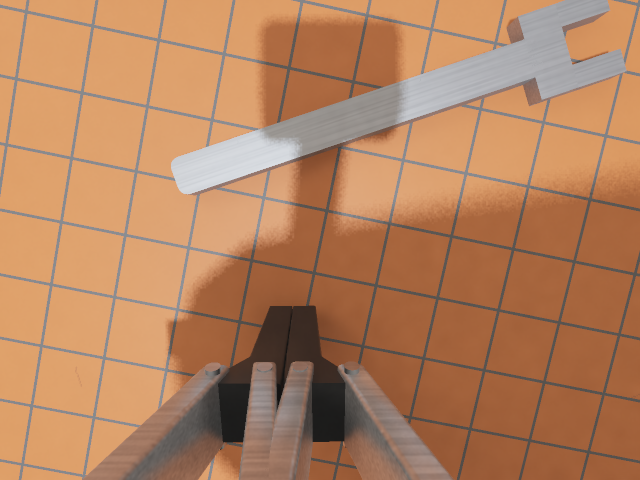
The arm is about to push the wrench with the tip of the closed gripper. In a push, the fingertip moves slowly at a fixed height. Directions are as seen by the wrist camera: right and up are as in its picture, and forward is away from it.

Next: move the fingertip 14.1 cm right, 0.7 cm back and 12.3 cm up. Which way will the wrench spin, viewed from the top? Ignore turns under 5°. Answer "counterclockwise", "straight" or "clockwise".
counterclockwise

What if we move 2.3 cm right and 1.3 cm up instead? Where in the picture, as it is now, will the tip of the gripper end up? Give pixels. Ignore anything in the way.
(347, 298)

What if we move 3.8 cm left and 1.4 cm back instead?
(192, 336)
